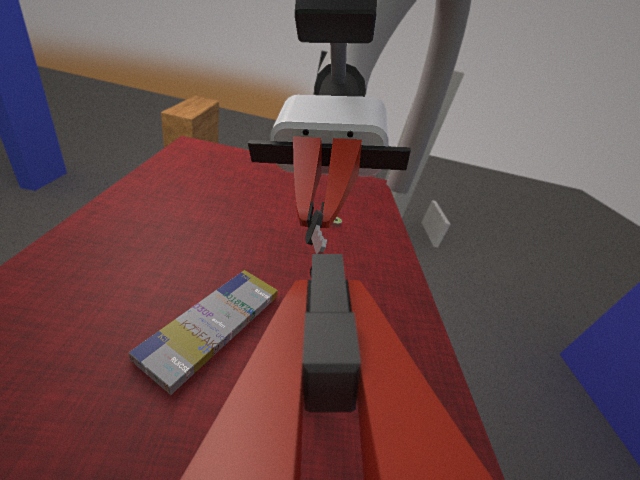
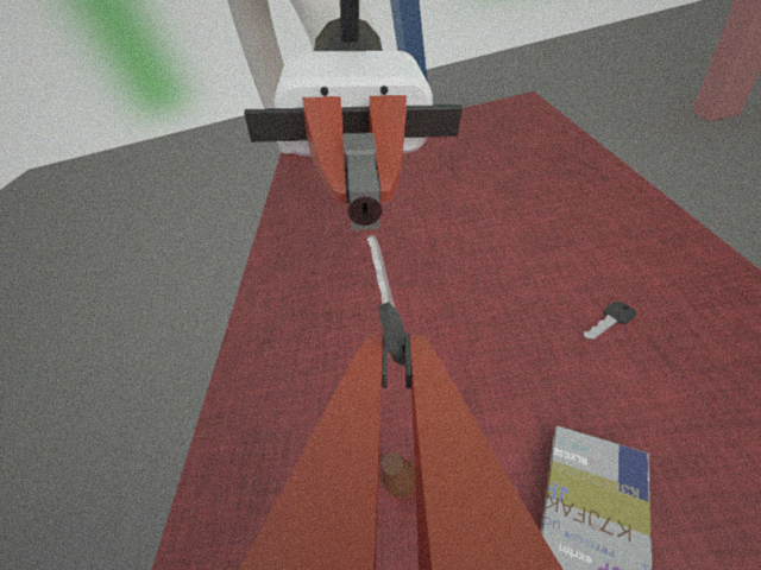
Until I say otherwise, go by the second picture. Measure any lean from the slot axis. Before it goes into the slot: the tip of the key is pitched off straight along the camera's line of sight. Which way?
Toward the lens
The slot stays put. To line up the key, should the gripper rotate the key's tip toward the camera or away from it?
Rotate the tip 15° away from the camera.
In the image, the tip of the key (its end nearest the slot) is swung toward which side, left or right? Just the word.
left
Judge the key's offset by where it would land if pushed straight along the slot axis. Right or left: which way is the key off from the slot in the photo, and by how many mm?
Right, 1.8 mm
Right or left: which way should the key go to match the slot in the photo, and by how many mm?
Left, 1.8 mm
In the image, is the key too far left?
No
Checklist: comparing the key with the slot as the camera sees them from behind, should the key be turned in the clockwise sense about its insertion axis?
Yes
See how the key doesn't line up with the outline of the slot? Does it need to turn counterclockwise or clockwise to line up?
clockwise
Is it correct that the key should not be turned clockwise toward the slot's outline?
No
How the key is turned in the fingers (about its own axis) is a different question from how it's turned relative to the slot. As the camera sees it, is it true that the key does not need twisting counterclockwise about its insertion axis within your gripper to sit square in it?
Yes
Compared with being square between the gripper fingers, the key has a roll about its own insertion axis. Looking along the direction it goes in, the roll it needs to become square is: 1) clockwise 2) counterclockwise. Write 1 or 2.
1
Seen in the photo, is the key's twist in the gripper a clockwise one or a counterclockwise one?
It's a counterclockwise twist.
